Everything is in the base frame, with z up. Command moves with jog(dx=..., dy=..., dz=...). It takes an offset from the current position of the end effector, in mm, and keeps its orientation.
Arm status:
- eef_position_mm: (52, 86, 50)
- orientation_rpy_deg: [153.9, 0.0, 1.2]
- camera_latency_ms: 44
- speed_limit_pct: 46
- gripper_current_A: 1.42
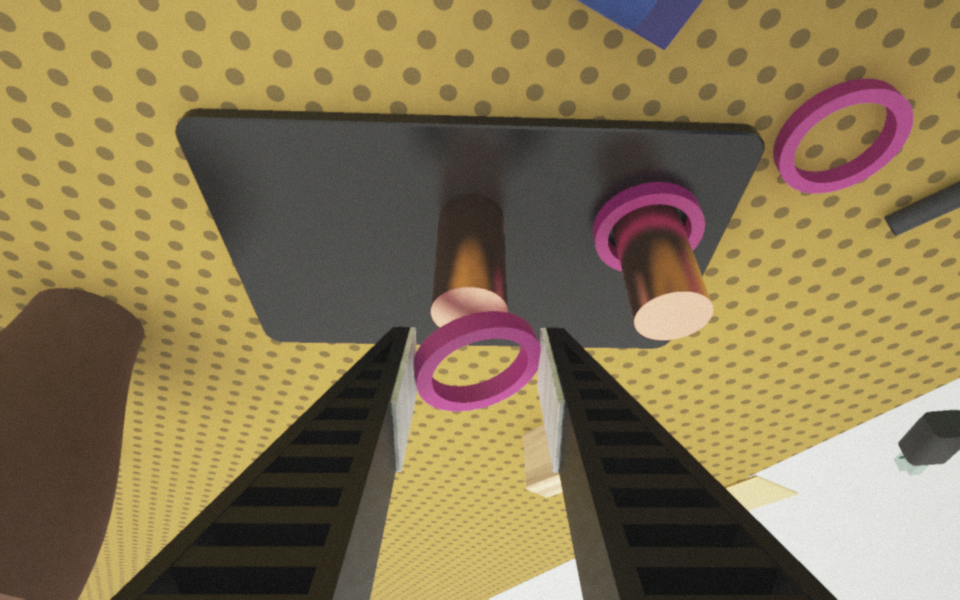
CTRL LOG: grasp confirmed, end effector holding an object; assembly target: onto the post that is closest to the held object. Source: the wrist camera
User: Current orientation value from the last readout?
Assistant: [153.9, 0.0, 1.2]
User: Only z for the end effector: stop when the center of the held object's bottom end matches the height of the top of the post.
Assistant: jog(dx=0, dy=0, dz=-10)
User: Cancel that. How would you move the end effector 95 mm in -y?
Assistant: jog(dx=0, dy=-95, dz=0)
